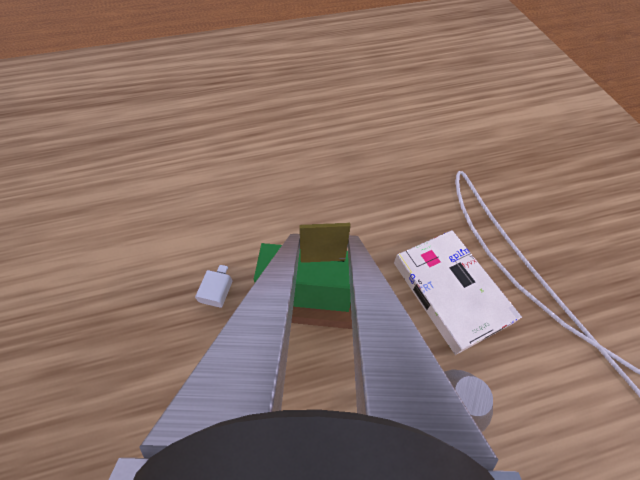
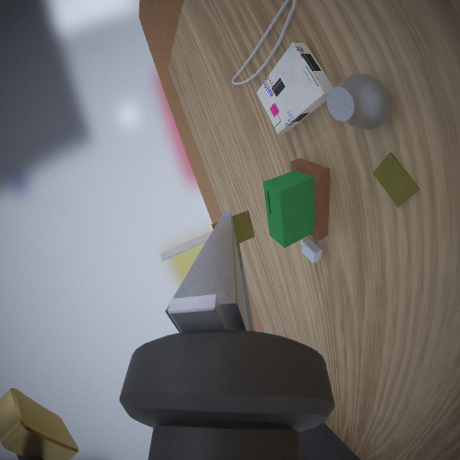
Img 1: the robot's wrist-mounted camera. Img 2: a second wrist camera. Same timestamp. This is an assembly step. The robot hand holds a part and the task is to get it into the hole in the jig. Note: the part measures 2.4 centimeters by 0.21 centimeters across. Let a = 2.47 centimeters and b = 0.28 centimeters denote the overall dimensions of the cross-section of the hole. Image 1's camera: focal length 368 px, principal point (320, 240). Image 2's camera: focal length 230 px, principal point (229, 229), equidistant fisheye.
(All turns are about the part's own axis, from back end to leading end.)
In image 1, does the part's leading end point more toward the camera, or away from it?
Away
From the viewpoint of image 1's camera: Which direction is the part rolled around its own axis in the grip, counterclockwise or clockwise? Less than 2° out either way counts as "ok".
Counterclockwise
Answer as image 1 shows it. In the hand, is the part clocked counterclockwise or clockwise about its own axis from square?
Counterclockwise
